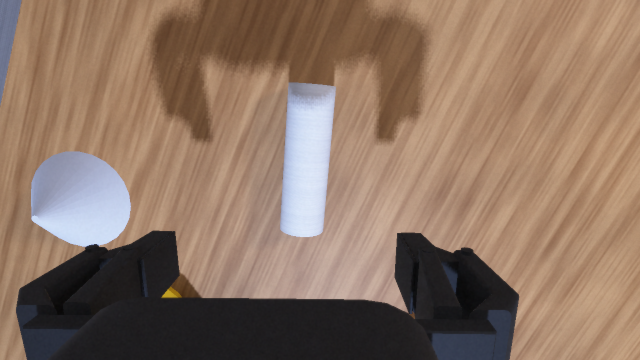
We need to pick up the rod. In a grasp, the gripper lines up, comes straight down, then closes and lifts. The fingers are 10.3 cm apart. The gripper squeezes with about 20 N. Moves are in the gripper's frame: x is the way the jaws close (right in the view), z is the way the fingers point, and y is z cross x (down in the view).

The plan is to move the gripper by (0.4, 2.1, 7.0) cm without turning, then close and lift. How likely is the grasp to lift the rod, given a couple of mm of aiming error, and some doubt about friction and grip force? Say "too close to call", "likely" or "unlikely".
too close to call
